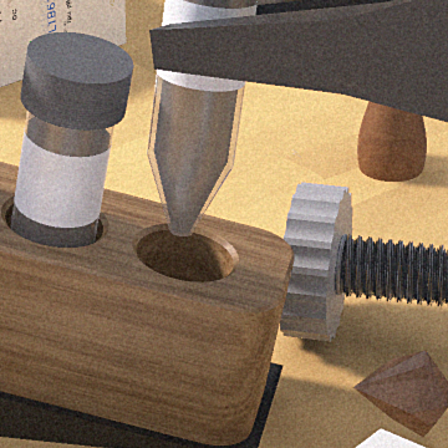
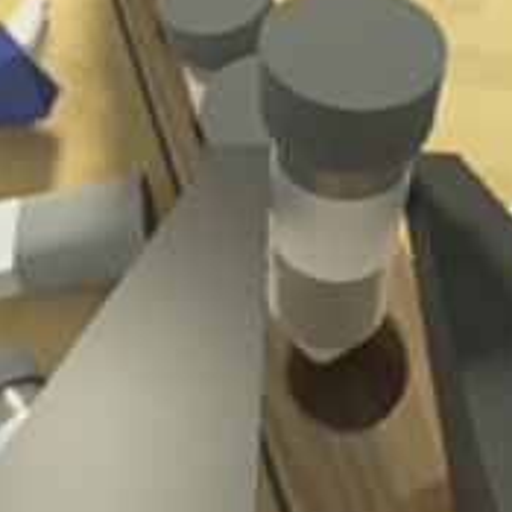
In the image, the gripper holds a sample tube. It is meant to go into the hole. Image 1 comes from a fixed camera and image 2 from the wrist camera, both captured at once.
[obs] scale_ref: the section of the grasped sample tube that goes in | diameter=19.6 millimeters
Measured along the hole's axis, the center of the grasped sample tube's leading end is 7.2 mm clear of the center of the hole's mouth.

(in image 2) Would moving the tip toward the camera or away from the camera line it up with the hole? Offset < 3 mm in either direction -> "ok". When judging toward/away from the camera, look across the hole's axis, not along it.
ok
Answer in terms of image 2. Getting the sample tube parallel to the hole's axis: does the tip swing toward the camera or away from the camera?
away
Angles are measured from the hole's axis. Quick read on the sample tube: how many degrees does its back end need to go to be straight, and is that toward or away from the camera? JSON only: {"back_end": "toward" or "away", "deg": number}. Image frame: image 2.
{"back_end": "toward", "deg": 6}
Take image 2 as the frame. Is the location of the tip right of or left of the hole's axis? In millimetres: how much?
4.4 mm left
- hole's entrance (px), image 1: (185, 252)
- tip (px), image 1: (180, 232)
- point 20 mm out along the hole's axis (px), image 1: (200, 176)
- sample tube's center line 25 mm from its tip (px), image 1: (194, 127)
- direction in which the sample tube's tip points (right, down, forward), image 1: [-0.15, 0.88, 0.44]
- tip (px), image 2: (320, 348)
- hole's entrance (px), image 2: (347, 363)
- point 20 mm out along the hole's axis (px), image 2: (342, 318)
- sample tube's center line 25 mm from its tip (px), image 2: (329, 267)
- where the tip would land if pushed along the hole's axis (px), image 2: (323, 363)
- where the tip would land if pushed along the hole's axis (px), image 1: (175, 259)
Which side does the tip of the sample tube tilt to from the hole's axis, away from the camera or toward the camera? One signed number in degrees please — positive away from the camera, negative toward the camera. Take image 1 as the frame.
-10
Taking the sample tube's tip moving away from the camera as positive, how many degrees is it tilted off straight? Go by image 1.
-10°
